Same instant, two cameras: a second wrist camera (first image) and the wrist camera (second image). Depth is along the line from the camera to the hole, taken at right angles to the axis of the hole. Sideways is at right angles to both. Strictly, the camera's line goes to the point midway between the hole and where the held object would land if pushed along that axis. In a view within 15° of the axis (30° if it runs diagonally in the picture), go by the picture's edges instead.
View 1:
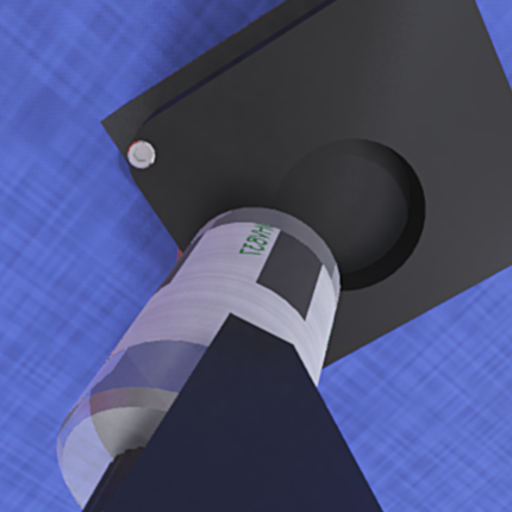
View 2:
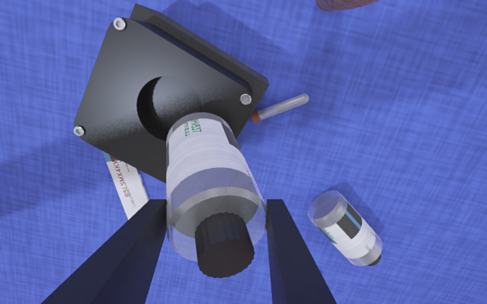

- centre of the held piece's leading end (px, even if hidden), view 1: (263, 276)
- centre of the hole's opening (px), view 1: (348, 218)
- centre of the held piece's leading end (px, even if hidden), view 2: (200, 141)
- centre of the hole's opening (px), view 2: (169, 110)
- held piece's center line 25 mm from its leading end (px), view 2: (205, 165)
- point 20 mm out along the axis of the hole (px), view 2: (158, 118)
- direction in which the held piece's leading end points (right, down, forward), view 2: [-0.24, -0.50, 0.83]
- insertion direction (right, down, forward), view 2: [0.04, -0.35, 0.94]
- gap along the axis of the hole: 13 mm
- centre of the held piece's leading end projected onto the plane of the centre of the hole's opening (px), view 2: (204, 134)
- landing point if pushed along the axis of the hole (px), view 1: (259, 259)

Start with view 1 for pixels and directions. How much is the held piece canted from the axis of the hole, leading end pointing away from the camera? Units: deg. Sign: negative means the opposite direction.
-1

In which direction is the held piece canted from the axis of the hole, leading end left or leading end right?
right

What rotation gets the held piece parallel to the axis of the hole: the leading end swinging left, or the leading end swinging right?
left

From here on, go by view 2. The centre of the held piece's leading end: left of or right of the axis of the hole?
right

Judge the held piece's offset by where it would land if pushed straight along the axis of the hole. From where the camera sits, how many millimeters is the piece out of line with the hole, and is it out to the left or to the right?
20 mm, to the right
